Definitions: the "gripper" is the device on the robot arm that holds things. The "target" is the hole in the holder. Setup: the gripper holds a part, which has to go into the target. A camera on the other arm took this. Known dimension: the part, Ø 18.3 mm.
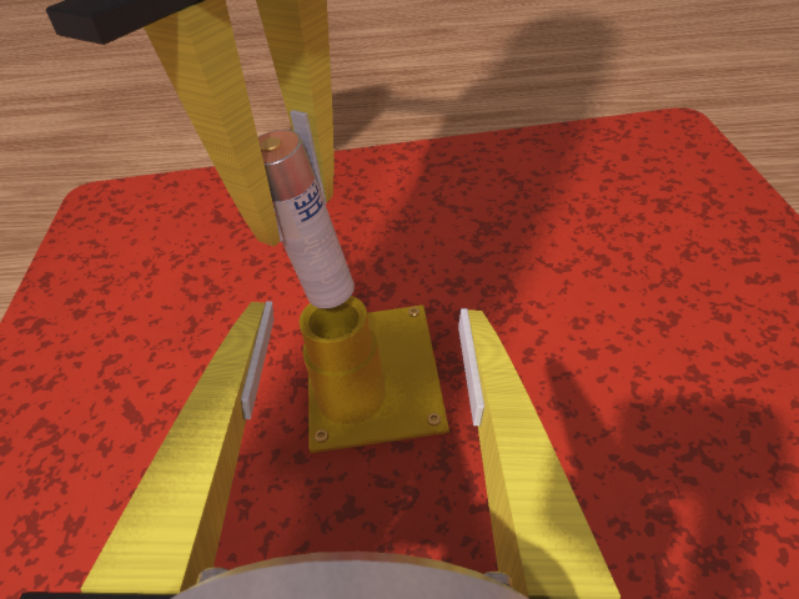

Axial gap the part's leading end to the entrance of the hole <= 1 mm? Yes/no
No
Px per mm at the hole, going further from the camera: 1.8
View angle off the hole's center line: 45°
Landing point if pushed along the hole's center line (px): [336, 313]
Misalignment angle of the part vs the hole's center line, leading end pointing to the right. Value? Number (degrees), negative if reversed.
7
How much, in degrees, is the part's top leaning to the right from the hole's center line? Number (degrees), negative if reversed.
-7
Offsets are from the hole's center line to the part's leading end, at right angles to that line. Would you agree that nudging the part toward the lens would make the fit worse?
No
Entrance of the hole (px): [332, 316]
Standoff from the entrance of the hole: 12.4 mm
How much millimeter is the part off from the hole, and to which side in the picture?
1.5 mm to the right
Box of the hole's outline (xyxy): [307, 298, 358, 335]
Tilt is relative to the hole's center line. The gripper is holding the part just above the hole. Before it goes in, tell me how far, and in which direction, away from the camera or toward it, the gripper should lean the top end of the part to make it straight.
2 degrees, away from the camera
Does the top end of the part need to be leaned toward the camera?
No
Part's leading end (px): [330, 290]
